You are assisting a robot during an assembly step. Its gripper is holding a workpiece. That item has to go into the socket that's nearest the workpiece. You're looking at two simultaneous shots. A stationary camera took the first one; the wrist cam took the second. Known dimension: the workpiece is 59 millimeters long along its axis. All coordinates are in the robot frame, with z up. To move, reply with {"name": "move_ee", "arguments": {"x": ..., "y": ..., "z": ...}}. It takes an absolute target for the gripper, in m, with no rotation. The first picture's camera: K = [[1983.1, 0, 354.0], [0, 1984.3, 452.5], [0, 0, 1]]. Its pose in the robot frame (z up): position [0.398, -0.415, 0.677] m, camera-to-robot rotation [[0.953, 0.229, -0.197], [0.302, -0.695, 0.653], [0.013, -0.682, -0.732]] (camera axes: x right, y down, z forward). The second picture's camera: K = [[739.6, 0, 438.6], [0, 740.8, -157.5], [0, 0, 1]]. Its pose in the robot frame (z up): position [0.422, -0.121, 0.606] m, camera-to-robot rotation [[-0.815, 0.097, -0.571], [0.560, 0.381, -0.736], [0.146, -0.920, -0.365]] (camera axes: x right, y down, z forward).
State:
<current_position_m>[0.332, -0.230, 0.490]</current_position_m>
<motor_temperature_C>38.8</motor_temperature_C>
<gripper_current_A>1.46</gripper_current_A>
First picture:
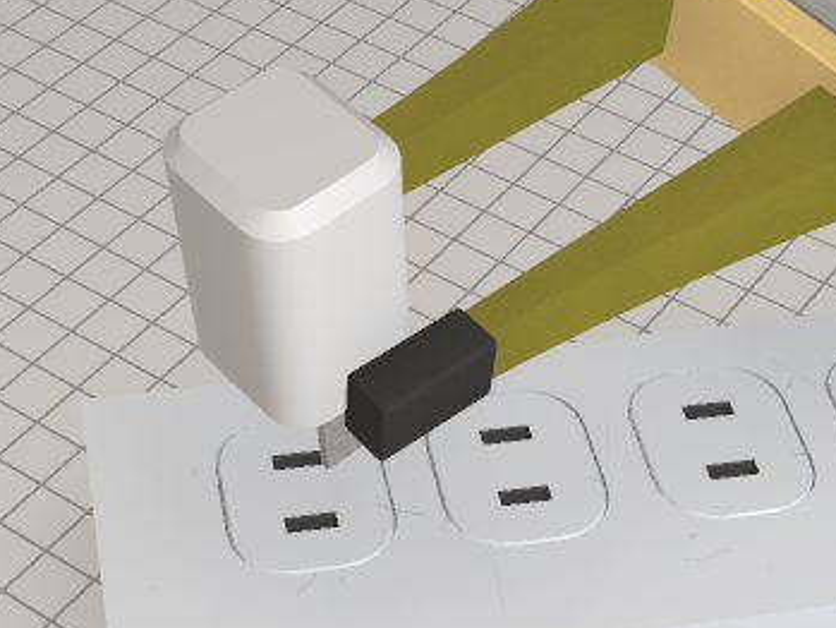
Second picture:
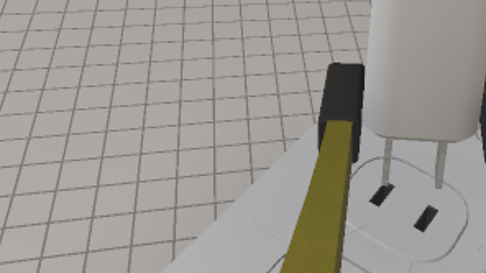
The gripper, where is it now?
[0.332, -0.230, 0.490]
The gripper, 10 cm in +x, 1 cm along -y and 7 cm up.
{"name": "move_ee", "arguments": {"x": 0.432, "y": -0.240, "z": 0.560}}
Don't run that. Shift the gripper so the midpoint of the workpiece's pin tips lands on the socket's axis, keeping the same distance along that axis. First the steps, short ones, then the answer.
Now at [0.332, -0.230, 0.490]
Move by [-0.001, -0.002, 0.000]
x: 0.332 - 0.001 = 0.331
y: -0.230 - 0.002 = -0.232
z: 0.490 + 0.000 = 0.490
Answer: {"name": "move_ee", "arguments": {"x": 0.331, "y": -0.232, "z": 0.490}}
